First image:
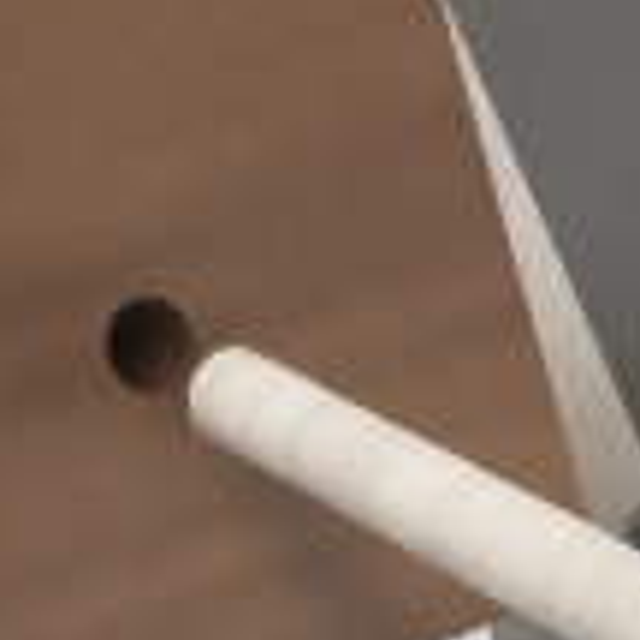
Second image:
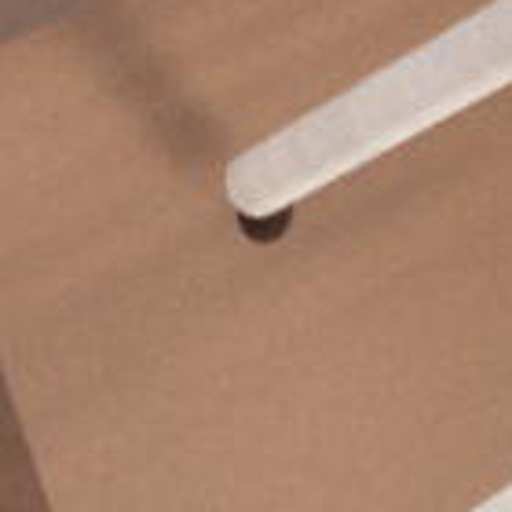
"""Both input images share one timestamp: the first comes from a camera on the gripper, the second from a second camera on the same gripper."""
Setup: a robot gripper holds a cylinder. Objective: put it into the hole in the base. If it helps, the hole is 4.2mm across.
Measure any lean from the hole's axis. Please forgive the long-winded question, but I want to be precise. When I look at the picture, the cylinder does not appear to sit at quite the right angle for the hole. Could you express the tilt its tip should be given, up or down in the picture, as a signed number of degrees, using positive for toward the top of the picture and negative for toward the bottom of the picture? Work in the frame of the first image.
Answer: -20°

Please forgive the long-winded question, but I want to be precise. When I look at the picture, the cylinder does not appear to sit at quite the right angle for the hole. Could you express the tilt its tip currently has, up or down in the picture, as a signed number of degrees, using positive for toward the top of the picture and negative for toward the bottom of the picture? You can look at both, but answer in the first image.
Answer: +20°

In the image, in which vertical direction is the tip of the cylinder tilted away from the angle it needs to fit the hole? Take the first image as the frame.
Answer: Up

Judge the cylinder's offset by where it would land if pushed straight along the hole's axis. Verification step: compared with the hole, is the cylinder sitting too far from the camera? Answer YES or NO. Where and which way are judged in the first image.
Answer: YES

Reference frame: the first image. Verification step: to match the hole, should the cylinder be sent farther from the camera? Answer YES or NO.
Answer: NO

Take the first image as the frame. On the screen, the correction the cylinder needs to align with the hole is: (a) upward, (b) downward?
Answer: (a) upward
